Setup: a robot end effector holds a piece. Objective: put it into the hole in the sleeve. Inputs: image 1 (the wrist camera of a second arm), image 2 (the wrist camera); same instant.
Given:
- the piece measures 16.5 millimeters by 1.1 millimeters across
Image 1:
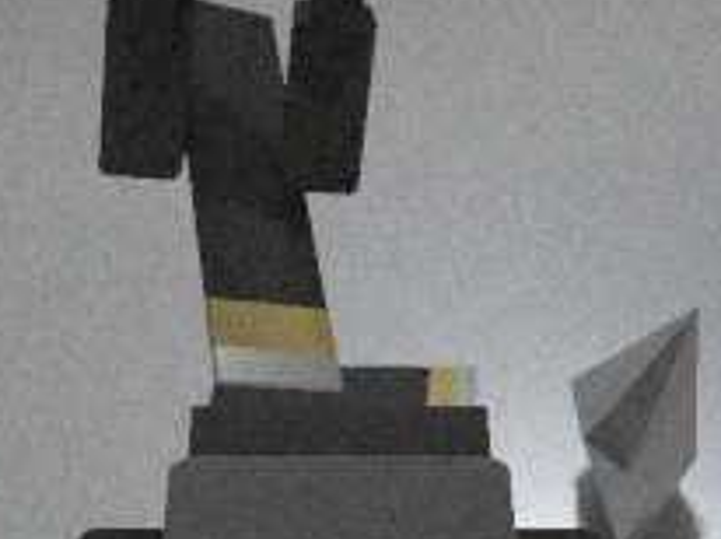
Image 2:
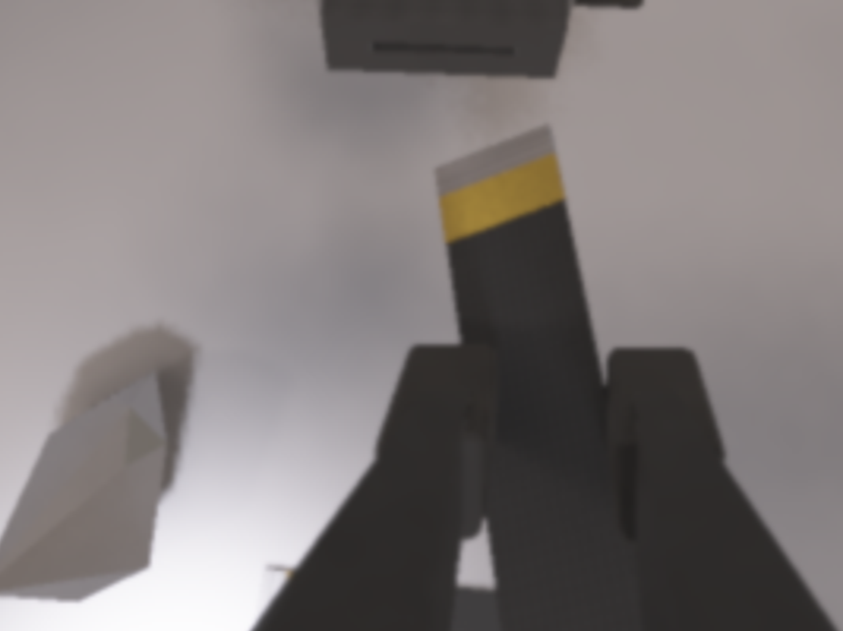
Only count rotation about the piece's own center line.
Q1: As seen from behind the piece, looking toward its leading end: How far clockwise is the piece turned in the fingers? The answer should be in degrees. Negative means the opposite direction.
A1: -26
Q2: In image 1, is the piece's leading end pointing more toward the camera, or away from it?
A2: Toward
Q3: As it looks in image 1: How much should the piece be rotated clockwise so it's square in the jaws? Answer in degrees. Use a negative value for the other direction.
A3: -26
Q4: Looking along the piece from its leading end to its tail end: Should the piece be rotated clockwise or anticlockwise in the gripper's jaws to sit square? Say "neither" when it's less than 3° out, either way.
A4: Anticlockwise
